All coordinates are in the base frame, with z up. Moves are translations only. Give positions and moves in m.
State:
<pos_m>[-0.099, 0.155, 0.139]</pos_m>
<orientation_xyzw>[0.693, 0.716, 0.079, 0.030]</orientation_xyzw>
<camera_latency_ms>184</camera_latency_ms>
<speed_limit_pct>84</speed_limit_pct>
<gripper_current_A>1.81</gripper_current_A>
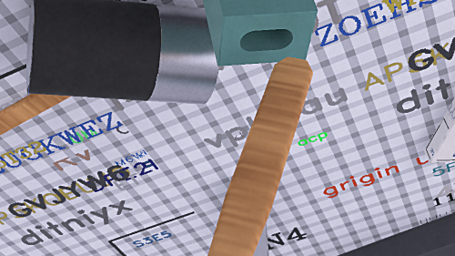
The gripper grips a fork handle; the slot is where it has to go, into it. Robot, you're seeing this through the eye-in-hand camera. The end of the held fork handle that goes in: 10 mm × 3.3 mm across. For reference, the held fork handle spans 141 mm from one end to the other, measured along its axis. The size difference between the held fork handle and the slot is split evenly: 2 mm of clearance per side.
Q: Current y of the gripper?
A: 0.155 m

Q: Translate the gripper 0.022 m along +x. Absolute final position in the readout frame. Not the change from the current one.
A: [-0.077, 0.155, 0.139]

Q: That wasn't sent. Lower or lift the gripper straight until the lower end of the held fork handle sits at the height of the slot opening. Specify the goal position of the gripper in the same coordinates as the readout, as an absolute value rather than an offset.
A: [-0.099, 0.155, 0.132]
